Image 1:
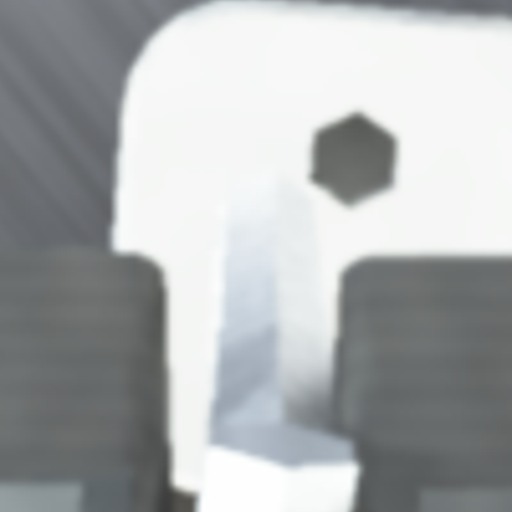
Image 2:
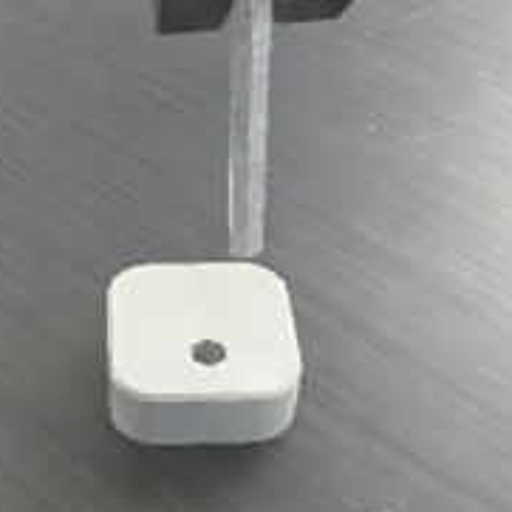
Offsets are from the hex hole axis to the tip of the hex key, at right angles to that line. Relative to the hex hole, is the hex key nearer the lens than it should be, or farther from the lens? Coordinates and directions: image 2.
Farther
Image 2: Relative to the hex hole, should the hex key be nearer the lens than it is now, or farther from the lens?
Nearer
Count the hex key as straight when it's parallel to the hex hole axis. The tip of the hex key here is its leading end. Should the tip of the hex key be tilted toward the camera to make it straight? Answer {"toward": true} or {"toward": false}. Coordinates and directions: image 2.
{"toward": false}
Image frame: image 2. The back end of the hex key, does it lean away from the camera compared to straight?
Yes
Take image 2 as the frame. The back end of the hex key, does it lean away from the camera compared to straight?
Yes
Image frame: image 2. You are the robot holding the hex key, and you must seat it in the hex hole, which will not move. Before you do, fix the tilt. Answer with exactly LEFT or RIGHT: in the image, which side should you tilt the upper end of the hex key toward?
RIGHT
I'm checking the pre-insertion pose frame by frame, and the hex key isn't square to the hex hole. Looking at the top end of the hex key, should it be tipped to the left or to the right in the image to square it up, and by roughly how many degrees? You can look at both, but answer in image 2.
To the right, about 4°
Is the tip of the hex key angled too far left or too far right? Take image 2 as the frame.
Too far right
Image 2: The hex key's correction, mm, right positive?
-4 mm
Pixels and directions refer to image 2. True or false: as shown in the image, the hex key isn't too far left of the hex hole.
True
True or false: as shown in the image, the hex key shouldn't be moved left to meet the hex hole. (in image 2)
False
